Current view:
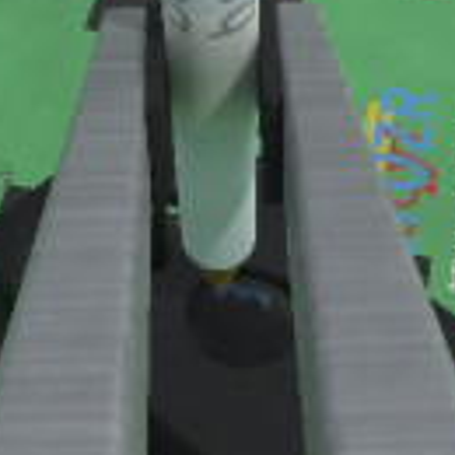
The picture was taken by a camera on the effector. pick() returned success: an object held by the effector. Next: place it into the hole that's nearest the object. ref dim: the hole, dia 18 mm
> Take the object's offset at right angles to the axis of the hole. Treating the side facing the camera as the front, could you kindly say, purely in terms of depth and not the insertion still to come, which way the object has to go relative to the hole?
Toward the front

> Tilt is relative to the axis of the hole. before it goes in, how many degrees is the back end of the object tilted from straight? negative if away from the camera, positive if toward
+11°

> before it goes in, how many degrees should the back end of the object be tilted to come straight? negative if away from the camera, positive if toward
-11°

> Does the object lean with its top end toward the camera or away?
toward

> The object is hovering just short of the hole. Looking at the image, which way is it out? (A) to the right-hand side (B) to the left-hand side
B

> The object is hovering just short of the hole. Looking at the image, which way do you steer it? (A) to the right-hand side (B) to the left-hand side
A

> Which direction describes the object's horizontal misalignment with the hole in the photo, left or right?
Left
